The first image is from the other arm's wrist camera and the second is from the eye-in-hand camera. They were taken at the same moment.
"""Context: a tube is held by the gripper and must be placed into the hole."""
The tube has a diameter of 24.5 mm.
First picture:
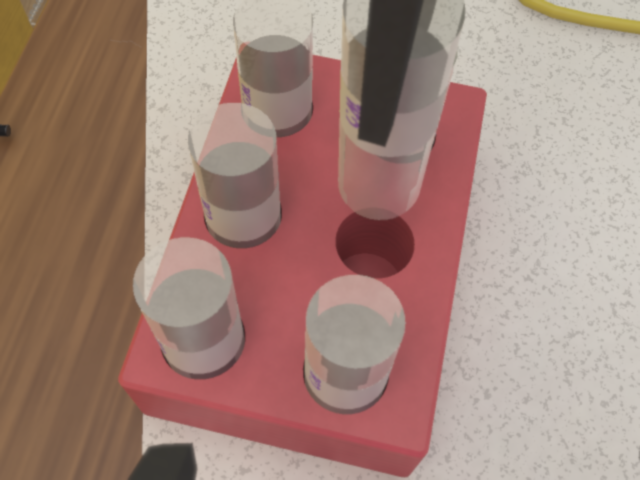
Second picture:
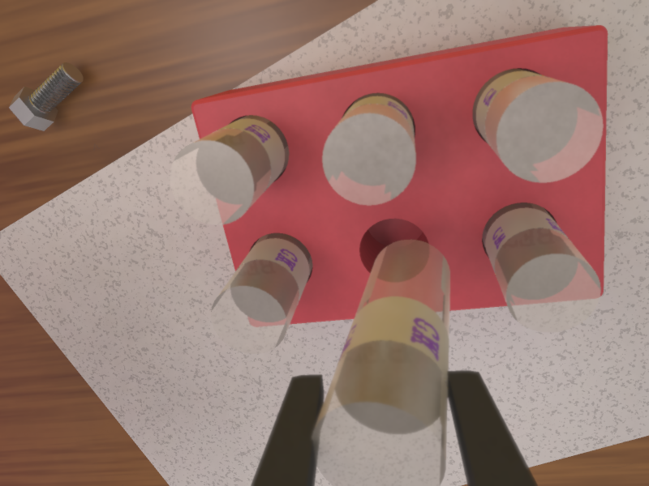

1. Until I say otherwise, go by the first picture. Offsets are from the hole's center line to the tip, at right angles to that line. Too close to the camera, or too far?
Too far.

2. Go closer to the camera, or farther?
Closer.

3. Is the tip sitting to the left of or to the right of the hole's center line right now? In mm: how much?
left, 2.1 mm

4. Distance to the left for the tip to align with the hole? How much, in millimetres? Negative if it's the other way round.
-2.1

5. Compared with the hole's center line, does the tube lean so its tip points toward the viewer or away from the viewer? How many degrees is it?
away, 5 deg

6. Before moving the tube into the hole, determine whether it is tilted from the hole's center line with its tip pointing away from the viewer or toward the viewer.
away

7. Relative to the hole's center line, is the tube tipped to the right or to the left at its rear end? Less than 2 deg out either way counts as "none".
none

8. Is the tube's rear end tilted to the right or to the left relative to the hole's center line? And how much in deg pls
left, 1 deg
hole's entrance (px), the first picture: (375, 242)
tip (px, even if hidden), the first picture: (379, 183)
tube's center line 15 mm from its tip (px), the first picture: (382, 159)
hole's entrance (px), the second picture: (394, 251)
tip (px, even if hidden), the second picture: (411, 273)
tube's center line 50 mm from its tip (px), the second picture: (393, 366)
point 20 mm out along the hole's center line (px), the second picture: (392, 274)
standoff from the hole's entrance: 25.6 mm
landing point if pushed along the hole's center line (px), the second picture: (410, 243)
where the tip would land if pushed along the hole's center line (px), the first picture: (371, 224)

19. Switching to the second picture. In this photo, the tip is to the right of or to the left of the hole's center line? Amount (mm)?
right, 5.9 mm

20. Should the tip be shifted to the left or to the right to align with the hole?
left
